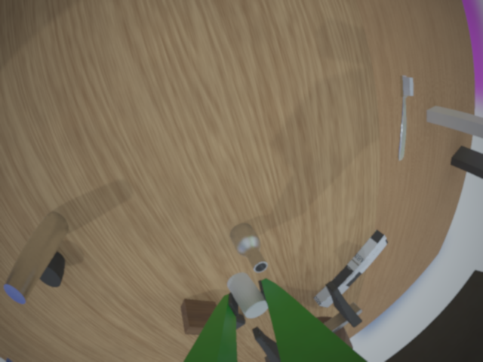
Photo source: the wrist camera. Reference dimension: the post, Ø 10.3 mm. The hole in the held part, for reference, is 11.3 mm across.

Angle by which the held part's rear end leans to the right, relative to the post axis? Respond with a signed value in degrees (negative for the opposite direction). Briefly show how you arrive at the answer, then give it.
Leading end at (237, 281)
20 mm back along its center line: (252, 302)
If it were straight, that would be at (248, 304)
The difference has a component of 4.5 px to the right
At about 1.67 px/mm, that's 4.5 / 1.67 = 2.7 mm
Its rear end leans asin(2.7 / 20) = 8° that way, so its leading end points to the left
Answer: 8
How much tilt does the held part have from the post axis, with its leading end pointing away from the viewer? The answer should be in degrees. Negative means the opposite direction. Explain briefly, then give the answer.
If it were straight, the held part would be seen about 52° from end-on
It's seen about 51° from end-on
Its rear end leans 52 - 51 = 1° toward the viewer, so its leading end points away from the viewer
Answer: 1
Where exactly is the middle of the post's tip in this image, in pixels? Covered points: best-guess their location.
(260, 267)
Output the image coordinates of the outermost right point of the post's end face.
(267, 264)
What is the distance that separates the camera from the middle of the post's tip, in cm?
14.6 cm
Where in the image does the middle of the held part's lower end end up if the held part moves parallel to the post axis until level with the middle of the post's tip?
(236, 278)
